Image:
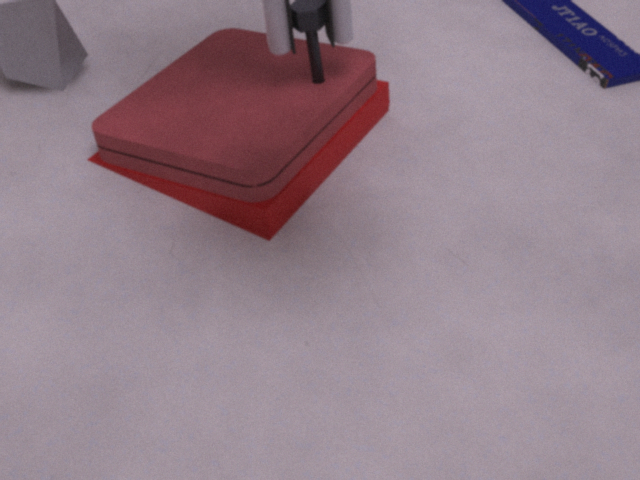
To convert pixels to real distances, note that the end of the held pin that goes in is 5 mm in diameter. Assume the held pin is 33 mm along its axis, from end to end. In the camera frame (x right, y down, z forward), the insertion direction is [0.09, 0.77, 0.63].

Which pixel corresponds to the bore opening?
[318, 80]
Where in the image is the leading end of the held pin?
[318, 79]
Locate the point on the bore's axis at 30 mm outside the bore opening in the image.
[311, 11]
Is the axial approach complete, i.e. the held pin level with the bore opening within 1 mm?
Yes
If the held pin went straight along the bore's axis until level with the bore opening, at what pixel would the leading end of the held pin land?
[318, 80]
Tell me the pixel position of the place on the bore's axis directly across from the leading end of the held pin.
[318, 80]
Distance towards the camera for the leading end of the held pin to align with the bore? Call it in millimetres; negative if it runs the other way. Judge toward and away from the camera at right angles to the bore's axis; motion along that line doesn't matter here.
+0.5
